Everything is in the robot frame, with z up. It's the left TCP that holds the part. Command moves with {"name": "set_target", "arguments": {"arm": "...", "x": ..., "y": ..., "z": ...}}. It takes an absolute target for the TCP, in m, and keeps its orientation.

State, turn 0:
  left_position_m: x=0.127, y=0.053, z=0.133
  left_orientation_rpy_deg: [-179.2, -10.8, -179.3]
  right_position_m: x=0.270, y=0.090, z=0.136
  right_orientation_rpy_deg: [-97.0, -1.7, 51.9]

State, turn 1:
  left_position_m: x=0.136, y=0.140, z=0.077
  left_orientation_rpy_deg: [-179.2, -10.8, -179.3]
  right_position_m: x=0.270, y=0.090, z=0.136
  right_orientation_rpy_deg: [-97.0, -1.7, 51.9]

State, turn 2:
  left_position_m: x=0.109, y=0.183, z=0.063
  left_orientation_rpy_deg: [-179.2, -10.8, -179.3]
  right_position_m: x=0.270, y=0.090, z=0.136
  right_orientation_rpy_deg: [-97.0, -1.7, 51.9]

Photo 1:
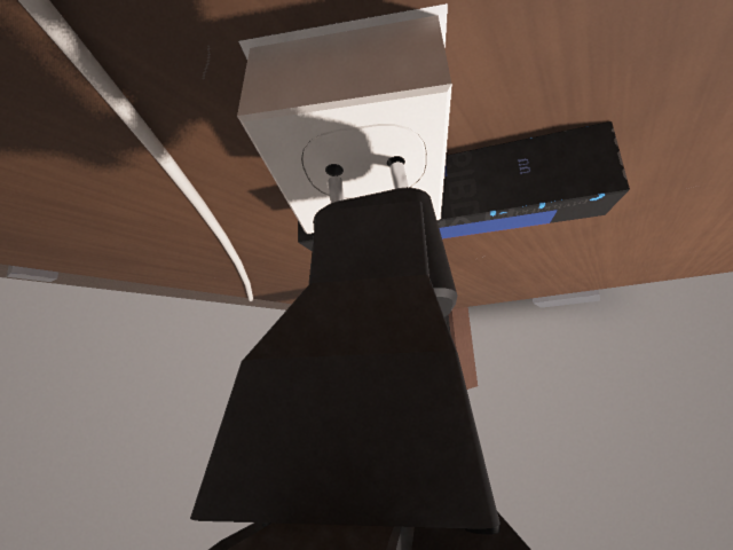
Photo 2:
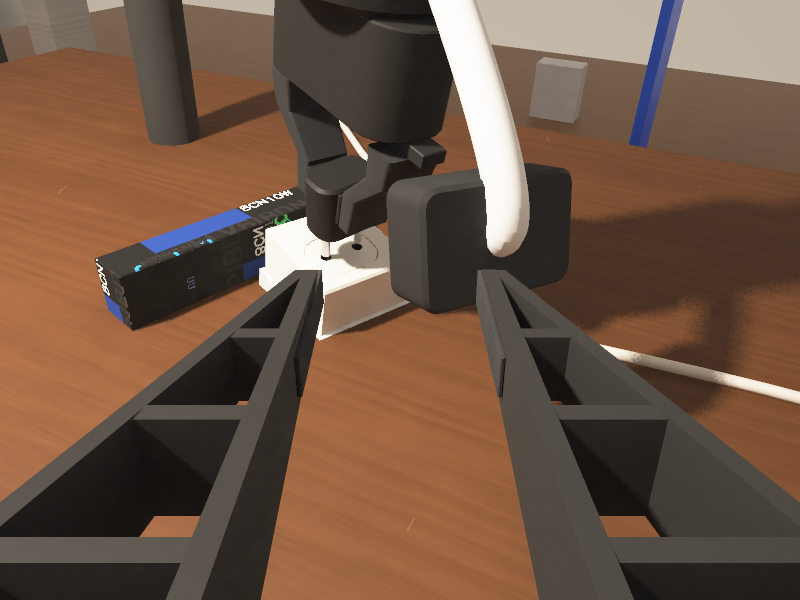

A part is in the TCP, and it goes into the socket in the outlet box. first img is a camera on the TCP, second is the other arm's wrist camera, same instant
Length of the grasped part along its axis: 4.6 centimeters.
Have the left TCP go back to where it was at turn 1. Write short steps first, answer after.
Now at x=0.109, y=0.183, z=0.063
Move by x=0.027, y=-0.043, z=0.014
x: 0.109 + 0.027 = 0.136
y: 0.183 - 0.043 = 0.140
z: 0.063 + 0.014 = 0.077
Final answer: {"name": "set_target", "arguments": {"arm": "left", "x": 0.136, "y": 0.140, "z": 0.077}}
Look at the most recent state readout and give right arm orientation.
[-97.0, -1.7, 51.9]
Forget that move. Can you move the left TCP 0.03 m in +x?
{"name": "set_target", "arguments": {"arm": "left", "x": 0.139, "y": 0.183, "z": 0.063}}
